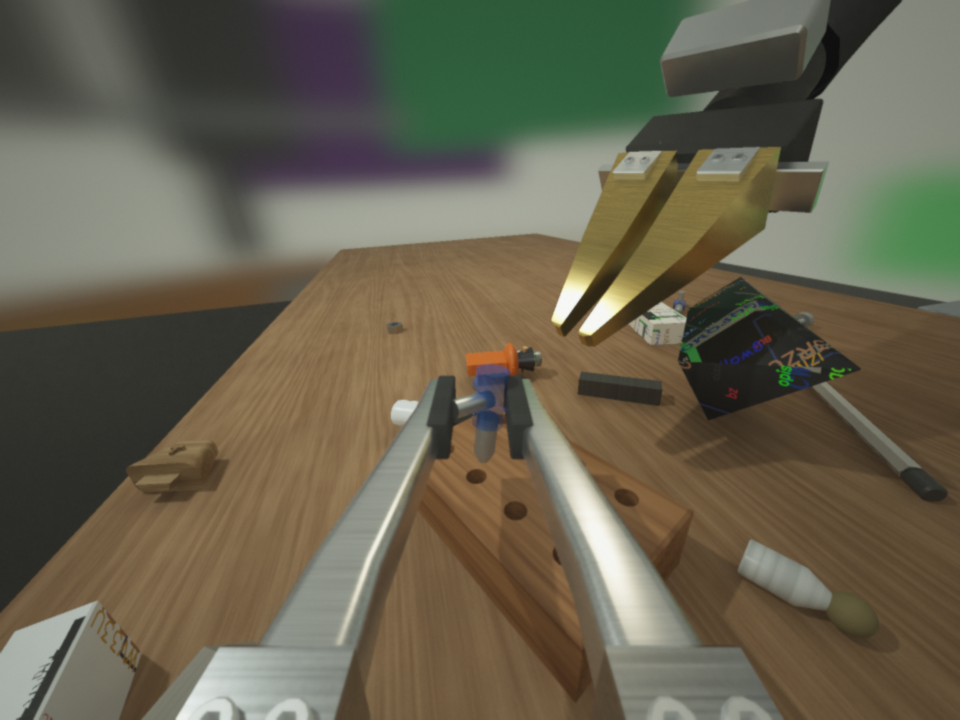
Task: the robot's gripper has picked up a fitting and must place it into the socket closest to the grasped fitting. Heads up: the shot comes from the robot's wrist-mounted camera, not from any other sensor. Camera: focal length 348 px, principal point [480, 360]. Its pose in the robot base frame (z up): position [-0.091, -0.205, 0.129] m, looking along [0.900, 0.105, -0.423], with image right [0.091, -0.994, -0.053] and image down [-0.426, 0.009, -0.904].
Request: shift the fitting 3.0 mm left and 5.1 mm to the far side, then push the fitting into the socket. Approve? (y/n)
No. Swing the fitting's top 8.5° left and 4.7° to the near side, pivoting on its tip. Then make that move, and push it straight in.
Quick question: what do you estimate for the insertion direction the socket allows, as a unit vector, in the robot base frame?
[0.00, 0.00, -1.00]
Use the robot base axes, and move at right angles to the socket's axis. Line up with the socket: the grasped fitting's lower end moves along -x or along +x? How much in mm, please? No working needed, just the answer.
+x, 4.6 mm
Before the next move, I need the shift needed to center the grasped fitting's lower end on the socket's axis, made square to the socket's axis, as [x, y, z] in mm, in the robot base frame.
[4.6, 3.7, 0.0]
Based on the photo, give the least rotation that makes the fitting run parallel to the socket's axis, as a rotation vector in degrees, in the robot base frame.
[-8, -6, 0]
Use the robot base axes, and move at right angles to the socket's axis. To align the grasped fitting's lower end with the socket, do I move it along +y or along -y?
+y
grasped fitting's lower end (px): [483, 460]
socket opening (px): [476, 476]
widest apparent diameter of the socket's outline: 21 px
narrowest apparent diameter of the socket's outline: 15 px
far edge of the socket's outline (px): [475, 469]
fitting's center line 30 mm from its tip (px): [491, 386]
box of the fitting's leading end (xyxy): [478, 456, 488, 463]
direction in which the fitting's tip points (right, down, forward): [-0.09, 0.94, 0.34]
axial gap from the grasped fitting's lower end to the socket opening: 12.4 mm
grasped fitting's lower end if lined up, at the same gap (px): [474, 451]
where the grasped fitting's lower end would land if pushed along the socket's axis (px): [484, 485]
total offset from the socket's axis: 5.9 mm
